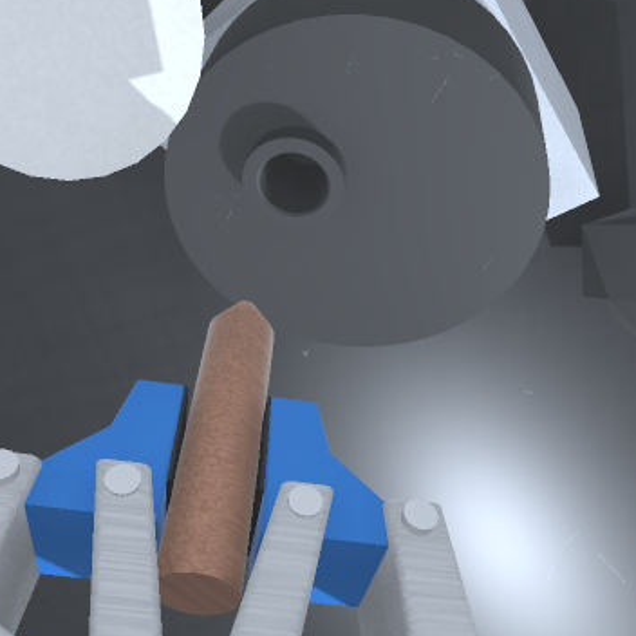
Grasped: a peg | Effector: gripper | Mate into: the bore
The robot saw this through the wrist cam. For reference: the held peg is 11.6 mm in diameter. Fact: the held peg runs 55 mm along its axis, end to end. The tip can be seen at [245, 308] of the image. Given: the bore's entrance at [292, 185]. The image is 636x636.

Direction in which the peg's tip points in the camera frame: [0.07, -0.71, 0.70]

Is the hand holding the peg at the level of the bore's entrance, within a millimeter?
No
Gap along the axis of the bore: 38.1 mm
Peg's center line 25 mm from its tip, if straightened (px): [213, 413]
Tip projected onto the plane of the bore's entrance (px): [280, 192]

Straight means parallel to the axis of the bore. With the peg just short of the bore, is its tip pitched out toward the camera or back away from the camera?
Back away from the camera

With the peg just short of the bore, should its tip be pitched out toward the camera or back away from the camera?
Out toward the camera

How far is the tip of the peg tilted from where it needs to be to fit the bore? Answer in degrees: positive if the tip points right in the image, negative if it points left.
-5°

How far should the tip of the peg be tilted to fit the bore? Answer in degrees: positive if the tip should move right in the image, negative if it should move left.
+5°

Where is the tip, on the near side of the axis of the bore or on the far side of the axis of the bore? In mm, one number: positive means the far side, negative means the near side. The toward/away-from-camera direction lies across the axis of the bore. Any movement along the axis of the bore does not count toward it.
2.6

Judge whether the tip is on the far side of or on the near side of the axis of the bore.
Far side
